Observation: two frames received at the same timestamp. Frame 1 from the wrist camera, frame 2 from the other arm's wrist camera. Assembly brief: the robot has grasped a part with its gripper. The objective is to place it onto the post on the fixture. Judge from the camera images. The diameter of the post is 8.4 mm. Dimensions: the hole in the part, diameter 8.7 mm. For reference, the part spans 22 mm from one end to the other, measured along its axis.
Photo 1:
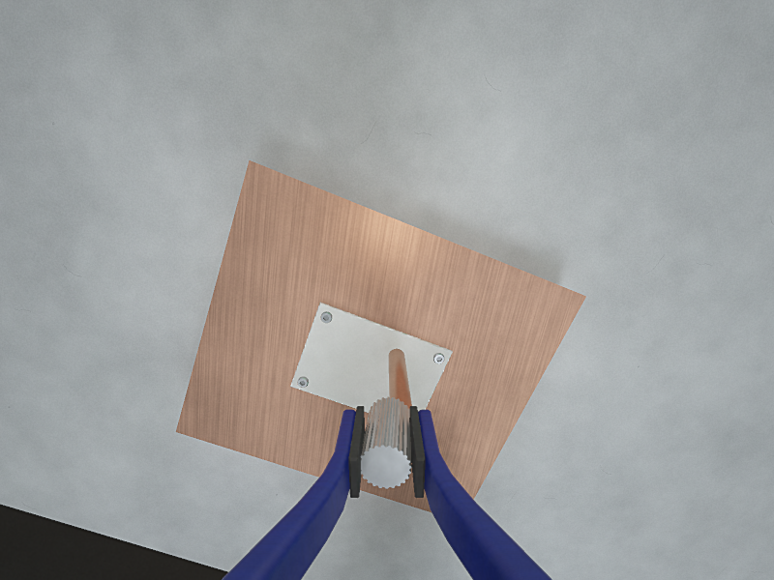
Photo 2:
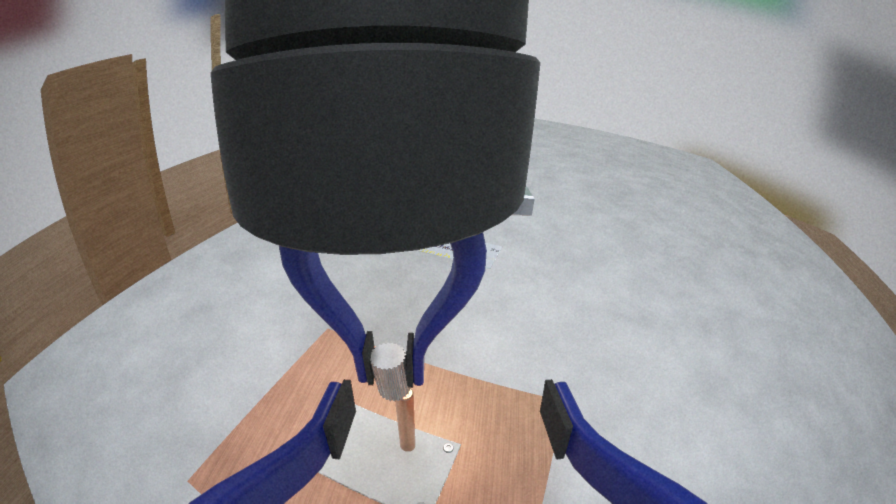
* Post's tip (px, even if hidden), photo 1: [401, 418]
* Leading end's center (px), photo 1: [389, 415]
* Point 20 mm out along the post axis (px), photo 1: [405, 464]
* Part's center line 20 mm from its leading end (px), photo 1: [385, 462]
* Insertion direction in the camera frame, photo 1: [-0.01, -0.22, 0.98]
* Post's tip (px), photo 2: [404, 392]
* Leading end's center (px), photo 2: [394, 388]
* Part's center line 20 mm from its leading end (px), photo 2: [387, 358]
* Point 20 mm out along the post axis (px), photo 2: [402, 362]
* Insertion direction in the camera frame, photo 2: [-0.05, 0.87, 0.49]
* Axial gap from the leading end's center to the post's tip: 0.7 mm
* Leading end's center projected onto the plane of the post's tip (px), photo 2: [394, 389]
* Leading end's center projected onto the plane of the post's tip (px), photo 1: [389, 414]

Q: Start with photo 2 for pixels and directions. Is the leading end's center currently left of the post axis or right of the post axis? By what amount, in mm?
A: Left, 3.9 mm

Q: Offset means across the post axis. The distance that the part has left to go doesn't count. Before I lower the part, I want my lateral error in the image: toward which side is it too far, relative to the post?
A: The left.

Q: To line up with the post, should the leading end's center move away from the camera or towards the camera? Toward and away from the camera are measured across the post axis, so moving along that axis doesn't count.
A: Towards

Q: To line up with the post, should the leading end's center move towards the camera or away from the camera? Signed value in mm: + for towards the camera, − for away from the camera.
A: 2.2

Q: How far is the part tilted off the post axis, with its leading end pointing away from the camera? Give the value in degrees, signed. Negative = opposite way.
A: 1
